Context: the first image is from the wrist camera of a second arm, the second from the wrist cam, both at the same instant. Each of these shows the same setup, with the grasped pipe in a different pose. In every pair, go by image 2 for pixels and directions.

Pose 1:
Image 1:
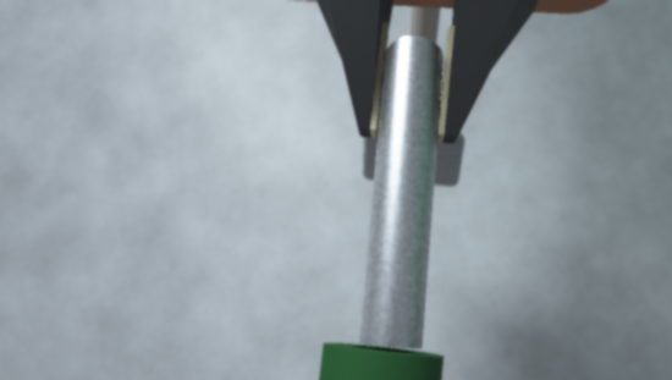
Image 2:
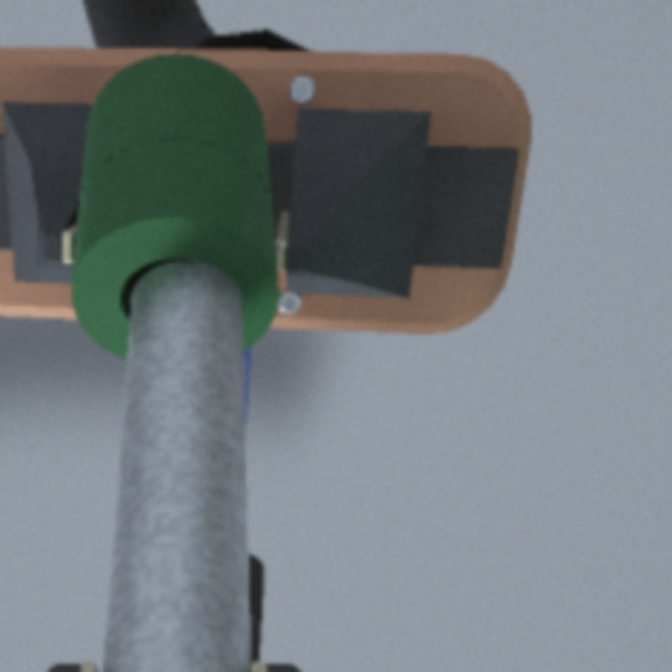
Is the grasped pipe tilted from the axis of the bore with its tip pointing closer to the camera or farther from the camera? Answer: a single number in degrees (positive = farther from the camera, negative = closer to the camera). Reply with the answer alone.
0.1
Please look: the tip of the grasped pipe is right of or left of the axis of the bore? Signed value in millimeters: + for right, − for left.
1.6
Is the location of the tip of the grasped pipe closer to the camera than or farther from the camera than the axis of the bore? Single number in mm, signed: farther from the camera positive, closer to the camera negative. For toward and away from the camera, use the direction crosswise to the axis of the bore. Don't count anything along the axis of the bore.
-0.6

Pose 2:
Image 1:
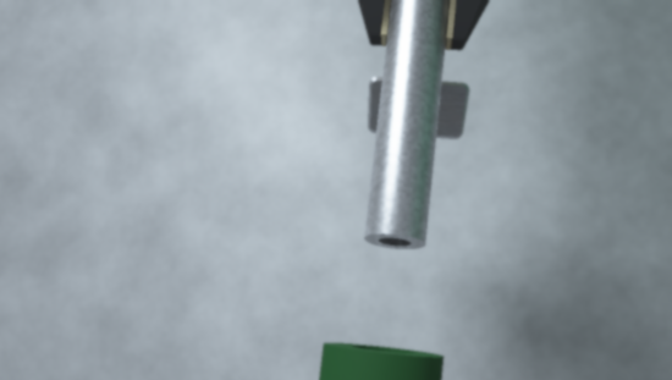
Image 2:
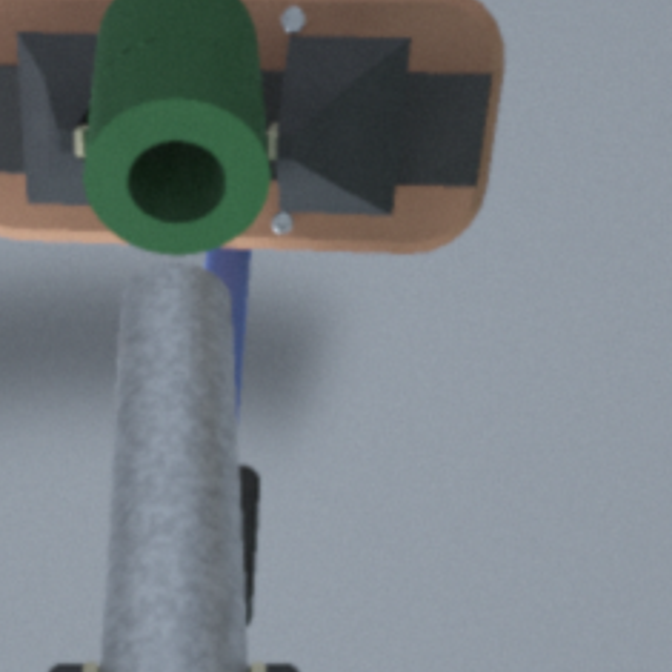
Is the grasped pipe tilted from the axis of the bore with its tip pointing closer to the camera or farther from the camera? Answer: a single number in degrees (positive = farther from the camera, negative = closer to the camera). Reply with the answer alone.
0.2
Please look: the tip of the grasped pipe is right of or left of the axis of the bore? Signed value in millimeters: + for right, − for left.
0.0
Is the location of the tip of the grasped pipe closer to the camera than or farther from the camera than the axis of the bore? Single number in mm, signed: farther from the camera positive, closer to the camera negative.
0.0

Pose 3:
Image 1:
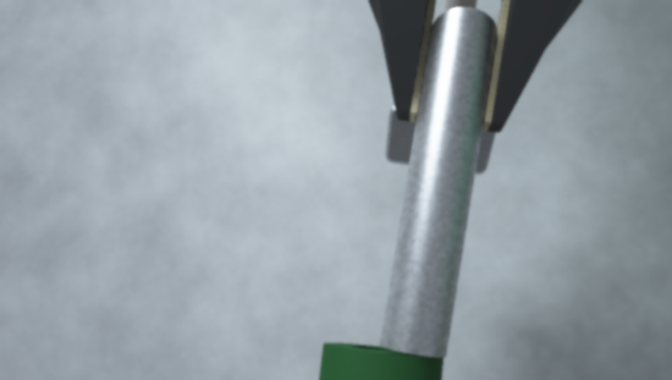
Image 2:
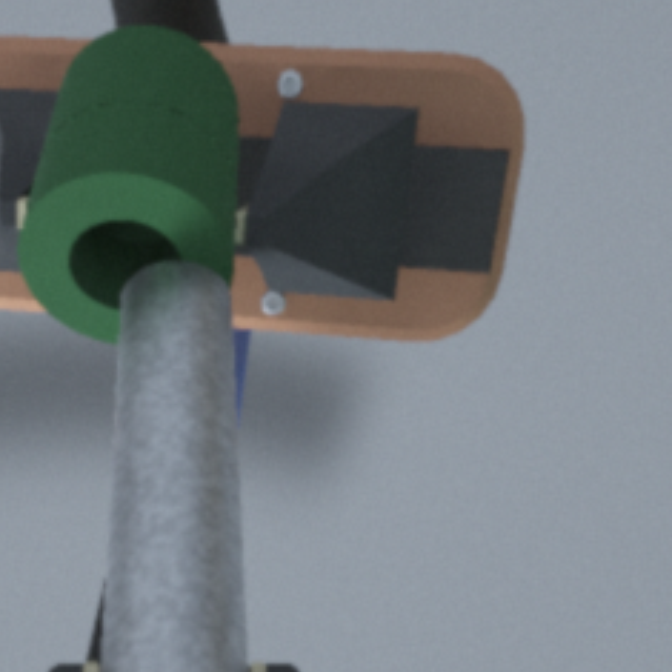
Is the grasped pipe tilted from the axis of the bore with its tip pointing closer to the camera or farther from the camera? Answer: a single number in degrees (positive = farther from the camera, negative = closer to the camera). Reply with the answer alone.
-2.6
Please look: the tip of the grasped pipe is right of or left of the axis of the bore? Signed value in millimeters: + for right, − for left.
7.4
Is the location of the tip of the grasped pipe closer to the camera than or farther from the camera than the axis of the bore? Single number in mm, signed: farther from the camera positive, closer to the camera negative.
4.3

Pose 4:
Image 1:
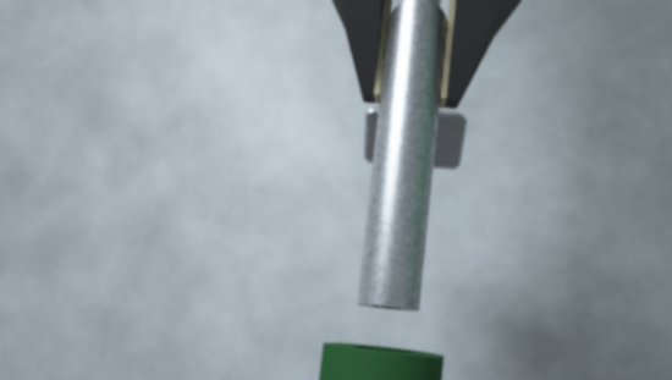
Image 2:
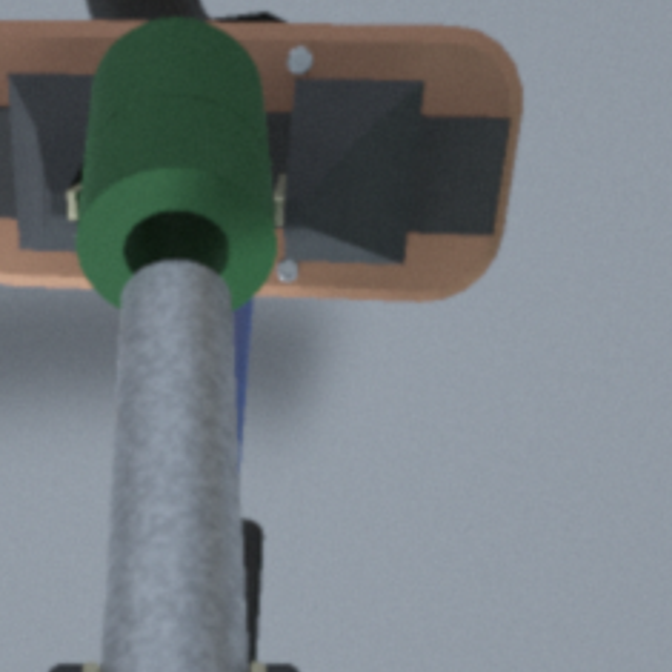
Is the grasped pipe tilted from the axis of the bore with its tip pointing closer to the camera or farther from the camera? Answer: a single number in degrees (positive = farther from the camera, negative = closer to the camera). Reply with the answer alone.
0.0
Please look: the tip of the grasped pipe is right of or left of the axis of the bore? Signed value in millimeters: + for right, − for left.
0.0
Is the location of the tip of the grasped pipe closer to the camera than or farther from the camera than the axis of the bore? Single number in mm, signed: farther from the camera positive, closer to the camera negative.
0.0

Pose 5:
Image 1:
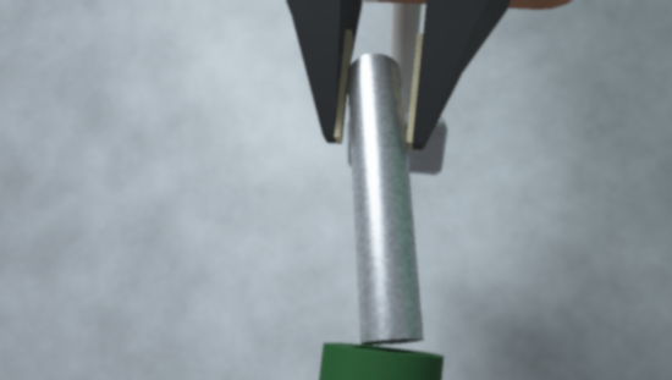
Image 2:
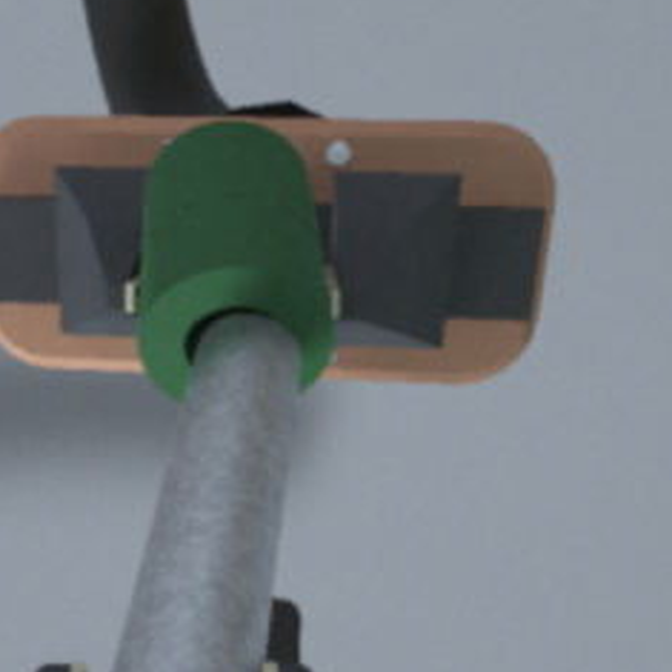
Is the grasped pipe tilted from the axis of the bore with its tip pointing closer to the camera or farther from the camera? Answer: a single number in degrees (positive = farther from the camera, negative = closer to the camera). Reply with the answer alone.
7.2
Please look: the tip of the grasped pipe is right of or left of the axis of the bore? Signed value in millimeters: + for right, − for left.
1.8
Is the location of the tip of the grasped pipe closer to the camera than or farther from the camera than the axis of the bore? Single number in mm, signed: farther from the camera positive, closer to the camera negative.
0.5

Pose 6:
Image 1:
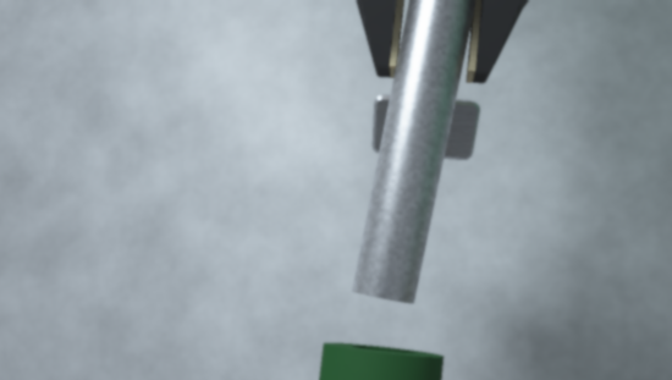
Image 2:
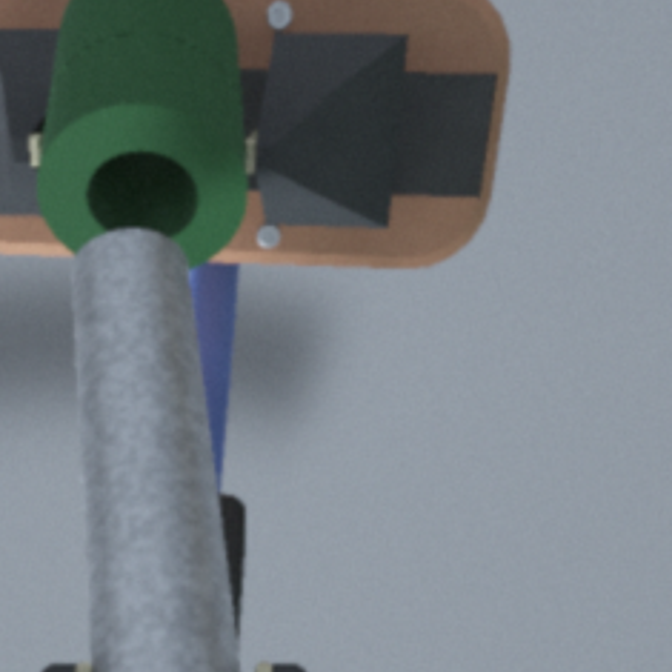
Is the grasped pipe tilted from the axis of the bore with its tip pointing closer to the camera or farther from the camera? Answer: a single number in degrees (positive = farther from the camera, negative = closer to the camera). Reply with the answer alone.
-6.7
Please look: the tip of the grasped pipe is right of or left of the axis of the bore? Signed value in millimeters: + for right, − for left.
-1.3
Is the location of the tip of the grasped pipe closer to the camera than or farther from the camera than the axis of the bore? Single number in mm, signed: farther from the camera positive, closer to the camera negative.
1.7
